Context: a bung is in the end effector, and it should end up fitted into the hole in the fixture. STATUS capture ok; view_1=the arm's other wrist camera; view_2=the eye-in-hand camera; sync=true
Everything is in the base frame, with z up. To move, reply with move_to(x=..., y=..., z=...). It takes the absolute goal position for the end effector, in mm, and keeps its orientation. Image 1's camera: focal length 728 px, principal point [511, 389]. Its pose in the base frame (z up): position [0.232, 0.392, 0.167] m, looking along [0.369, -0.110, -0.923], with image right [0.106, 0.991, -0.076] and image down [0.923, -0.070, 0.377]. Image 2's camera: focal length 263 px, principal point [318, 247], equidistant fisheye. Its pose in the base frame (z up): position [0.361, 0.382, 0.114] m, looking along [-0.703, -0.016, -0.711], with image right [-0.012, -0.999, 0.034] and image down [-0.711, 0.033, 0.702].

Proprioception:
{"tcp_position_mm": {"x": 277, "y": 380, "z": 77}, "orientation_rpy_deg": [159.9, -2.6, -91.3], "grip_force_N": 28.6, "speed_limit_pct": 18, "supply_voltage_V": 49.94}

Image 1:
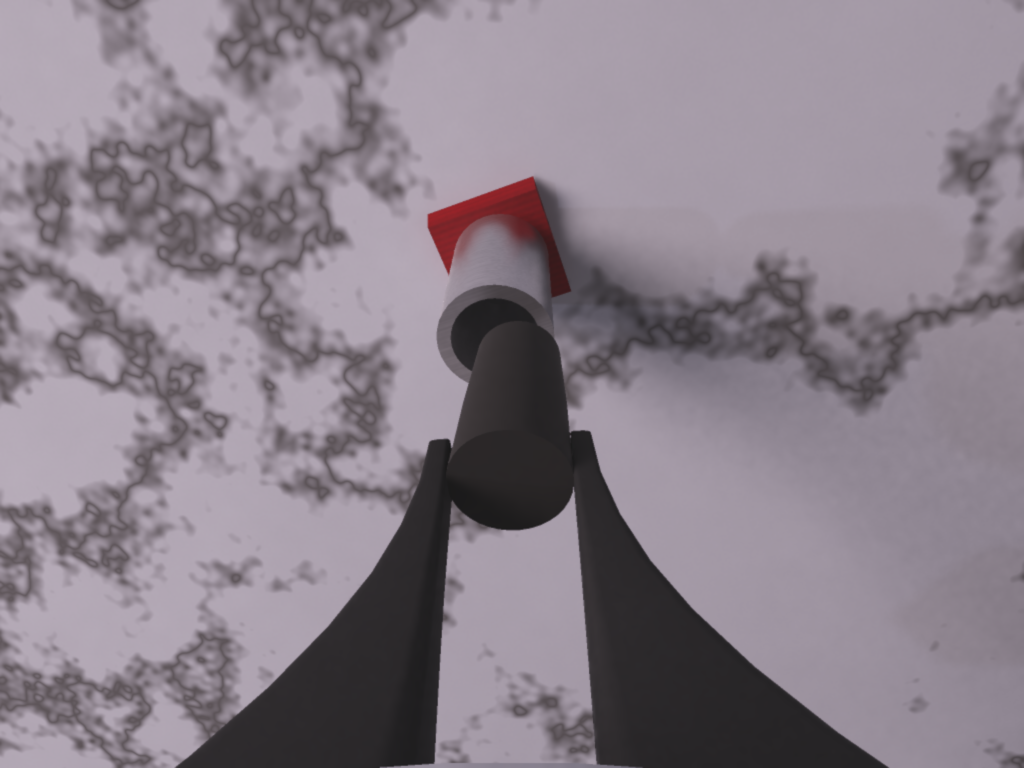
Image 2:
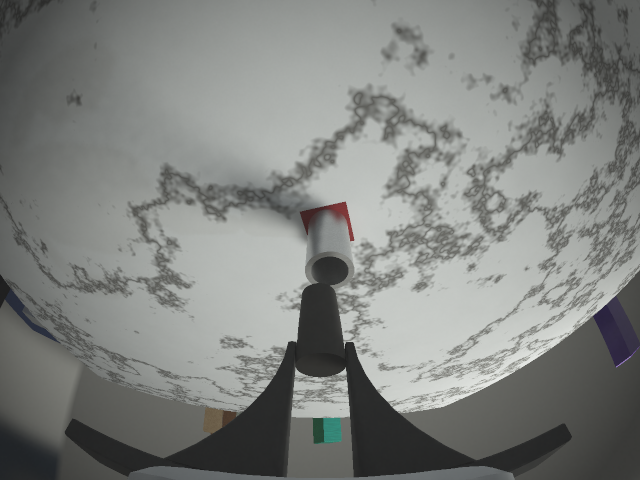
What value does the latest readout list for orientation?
[159.9, -2.6, -91.3]
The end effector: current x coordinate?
277 mm
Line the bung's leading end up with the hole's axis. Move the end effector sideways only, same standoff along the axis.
move_to(x=279, y=375, z=77)
